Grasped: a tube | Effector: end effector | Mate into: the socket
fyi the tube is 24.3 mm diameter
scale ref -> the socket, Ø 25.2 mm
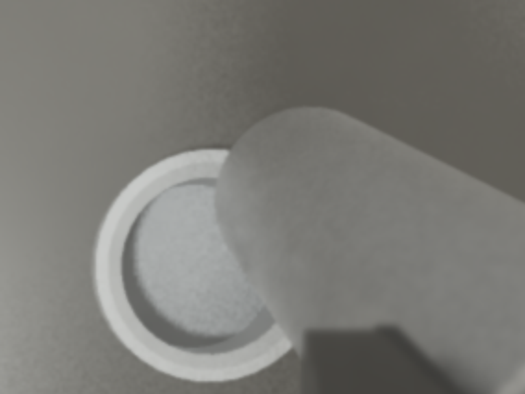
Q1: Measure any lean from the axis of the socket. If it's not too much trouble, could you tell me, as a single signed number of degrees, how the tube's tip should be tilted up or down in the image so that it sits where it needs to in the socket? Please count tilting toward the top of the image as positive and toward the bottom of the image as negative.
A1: -11°
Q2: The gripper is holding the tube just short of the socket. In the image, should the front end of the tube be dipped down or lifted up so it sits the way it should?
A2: down
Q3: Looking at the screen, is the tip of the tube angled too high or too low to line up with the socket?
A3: Too high
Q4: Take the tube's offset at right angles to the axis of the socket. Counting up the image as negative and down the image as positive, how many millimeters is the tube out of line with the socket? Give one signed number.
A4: -9.0 mm
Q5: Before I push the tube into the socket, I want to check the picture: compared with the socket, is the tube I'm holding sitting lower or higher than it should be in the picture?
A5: higher
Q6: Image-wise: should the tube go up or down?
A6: Down
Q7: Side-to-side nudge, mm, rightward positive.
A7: -11.2 mm
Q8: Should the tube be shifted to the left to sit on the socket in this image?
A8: Yes
